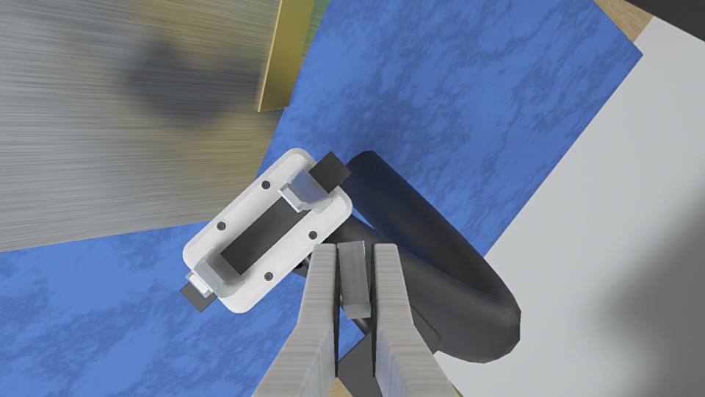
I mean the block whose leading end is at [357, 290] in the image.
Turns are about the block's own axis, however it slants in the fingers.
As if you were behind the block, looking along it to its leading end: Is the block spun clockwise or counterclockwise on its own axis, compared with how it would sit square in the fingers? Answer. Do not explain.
Counterclockwise

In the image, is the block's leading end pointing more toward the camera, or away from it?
Away

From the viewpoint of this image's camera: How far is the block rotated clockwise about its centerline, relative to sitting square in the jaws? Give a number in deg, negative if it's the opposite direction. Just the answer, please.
-5
